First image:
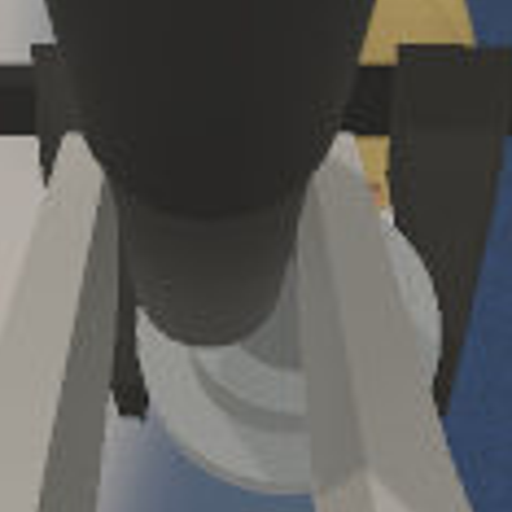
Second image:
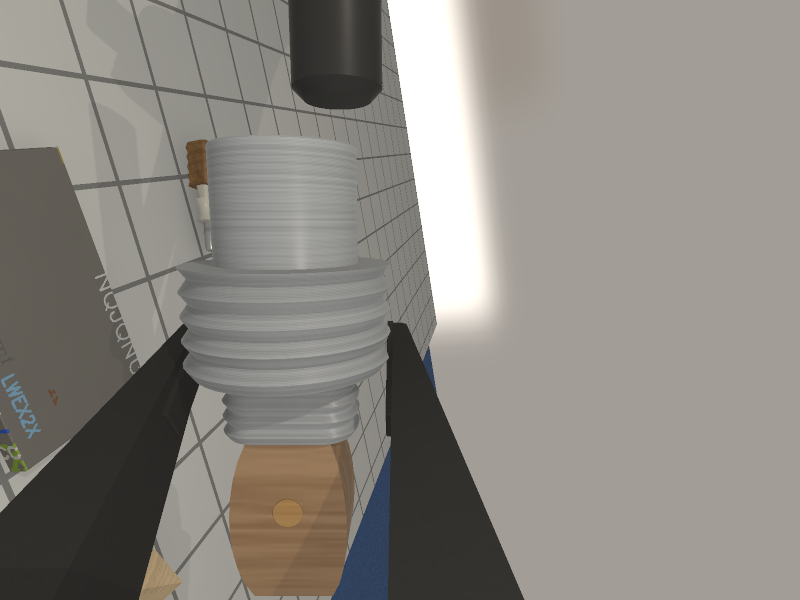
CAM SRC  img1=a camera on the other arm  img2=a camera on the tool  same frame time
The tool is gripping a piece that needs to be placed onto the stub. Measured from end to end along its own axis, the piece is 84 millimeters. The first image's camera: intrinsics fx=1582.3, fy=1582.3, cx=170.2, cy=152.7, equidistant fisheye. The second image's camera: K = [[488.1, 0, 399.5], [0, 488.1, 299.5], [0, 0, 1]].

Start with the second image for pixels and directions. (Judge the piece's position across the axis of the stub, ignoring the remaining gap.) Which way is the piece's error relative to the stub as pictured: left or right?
Left
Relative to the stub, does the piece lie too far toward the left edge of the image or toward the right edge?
It lies too far toward the left edge.
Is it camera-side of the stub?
No.
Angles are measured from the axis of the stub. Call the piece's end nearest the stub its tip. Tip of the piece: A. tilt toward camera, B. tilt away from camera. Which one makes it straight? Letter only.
B
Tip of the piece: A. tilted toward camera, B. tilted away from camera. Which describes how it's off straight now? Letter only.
A
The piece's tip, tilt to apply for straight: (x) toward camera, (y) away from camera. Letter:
y
